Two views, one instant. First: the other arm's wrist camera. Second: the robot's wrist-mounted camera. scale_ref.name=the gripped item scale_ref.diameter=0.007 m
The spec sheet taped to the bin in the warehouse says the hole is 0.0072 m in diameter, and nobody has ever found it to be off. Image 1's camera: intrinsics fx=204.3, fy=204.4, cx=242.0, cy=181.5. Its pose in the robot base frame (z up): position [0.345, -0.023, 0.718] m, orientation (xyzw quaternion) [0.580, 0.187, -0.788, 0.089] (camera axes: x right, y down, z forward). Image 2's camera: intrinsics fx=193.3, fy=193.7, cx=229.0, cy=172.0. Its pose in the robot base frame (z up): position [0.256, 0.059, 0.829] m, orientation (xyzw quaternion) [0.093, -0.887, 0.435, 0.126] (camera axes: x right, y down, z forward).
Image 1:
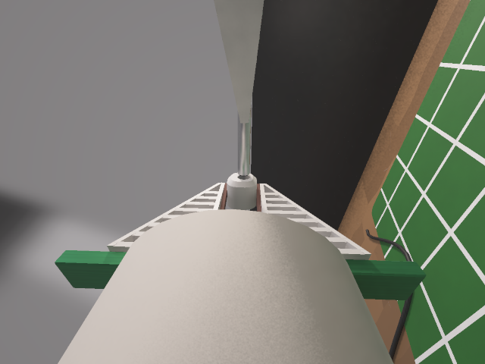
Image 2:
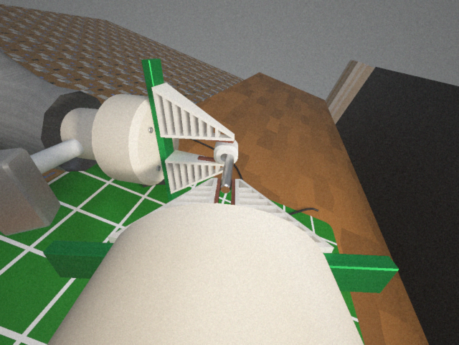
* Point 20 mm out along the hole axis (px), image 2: (223, 171)
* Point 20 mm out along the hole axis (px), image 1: (244, 142)
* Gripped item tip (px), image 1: (243, 174)
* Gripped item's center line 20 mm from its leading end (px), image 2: (227, 171)
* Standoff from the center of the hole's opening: 0 mm
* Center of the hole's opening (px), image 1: (243, 177)

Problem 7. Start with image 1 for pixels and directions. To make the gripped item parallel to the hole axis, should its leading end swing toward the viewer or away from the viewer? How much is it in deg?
2° toward
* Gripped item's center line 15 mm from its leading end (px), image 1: (243, 149)
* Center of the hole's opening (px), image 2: (224, 157)
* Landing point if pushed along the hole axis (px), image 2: (229, 157)
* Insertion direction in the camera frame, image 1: [-0.01, 0.93, 0.38]

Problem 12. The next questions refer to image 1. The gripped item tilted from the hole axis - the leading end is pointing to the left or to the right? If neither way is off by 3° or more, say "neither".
neither

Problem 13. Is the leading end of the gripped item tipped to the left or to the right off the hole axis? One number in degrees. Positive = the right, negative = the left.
0
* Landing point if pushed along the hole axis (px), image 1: (243, 174)

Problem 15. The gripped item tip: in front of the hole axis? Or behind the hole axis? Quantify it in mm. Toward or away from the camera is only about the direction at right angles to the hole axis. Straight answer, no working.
4 mm behind

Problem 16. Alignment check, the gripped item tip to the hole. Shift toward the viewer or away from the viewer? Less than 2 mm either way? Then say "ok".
Toward
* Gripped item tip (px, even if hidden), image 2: (229, 157)
